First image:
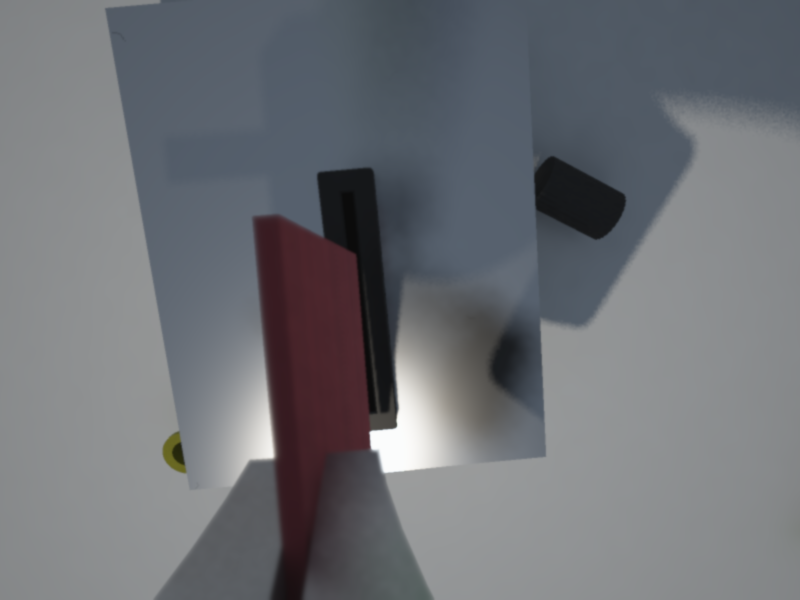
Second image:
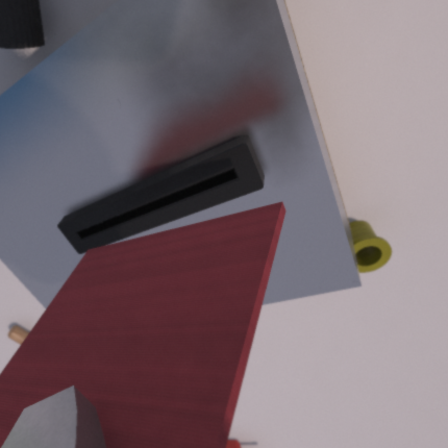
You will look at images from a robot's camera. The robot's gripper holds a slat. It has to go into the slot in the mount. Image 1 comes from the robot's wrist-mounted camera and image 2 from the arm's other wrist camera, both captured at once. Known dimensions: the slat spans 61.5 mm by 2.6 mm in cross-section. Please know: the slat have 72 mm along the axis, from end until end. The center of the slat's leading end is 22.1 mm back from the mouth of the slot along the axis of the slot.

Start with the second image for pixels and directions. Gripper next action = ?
Tilt the slat's back end 4 deg right and 7 deg closer to the camera, pivoting on its leading end. Move the slat 9.1 mm left and 11.5 mm farther from the camera. Then push it straight in.
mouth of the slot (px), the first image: (358, 306)
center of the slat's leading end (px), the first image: (361, 384)
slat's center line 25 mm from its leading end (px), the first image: (348, 409)
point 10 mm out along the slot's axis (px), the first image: (356, 314)
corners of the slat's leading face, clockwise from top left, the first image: (345, 255), (356, 255), (377, 510), (366, 510)
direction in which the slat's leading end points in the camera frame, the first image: [0.01, -0.03, 1.00]
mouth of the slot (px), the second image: (146, 209)
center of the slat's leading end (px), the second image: (168, 233)
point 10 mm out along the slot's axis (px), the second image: (138, 226)
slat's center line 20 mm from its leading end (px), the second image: (141, 285)
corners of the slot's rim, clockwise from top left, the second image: (76, 233), (233, 169), (237, 178), (80, 239)
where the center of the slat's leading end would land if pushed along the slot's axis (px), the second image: (184, 193)
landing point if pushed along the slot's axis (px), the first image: (365, 357)

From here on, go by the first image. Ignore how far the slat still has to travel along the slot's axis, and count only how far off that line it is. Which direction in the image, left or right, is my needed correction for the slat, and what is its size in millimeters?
Left, 1.7 mm

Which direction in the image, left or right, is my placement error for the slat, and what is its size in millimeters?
Right, 1.7 mm
